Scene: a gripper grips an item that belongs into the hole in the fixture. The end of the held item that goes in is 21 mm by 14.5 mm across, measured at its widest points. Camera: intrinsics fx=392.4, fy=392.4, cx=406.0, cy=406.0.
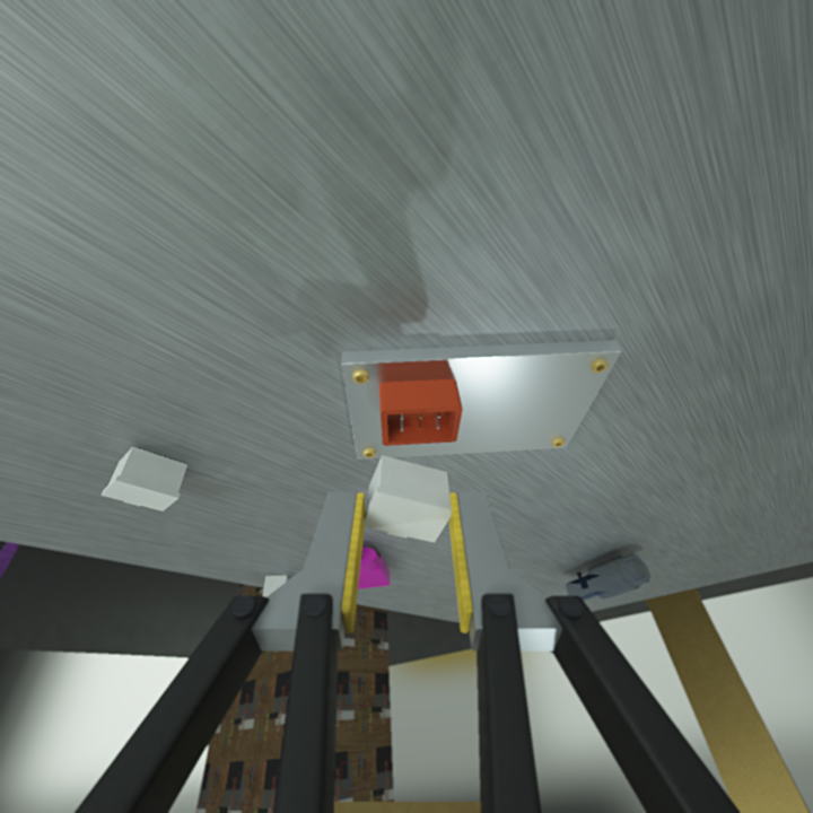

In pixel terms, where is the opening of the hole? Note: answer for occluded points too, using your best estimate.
(420, 427)

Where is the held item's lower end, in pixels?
(407, 479)

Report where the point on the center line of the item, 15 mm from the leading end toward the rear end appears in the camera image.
(407, 517)

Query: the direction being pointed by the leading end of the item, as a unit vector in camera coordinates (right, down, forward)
[0.00, -0.57, 0.82]

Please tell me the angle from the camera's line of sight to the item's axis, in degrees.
45.3 deg

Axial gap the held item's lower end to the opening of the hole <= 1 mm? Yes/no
No

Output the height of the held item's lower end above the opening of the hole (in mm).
15 mm

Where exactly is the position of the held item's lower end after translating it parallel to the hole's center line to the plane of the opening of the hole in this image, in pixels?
(403, 440)

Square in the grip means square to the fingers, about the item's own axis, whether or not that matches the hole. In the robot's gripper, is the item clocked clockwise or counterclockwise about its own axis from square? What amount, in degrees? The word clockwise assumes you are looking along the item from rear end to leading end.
Clockwise, 19.3 deg

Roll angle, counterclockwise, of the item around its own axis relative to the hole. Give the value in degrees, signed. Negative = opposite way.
-19.3

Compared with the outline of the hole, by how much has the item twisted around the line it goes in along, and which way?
Clockwise, 19.3°.

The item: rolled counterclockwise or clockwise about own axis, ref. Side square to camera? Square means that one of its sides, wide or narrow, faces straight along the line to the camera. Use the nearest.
Clockwise

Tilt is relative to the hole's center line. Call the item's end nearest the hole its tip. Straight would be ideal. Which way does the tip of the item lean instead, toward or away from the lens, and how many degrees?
Away from the lens, 15.8°

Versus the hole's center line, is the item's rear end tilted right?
No

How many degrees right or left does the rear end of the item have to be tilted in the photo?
3.0° right.

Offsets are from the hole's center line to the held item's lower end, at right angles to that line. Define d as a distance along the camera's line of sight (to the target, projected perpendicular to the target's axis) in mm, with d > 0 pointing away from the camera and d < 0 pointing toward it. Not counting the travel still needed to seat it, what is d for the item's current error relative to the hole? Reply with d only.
7

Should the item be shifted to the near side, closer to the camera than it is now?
Yes
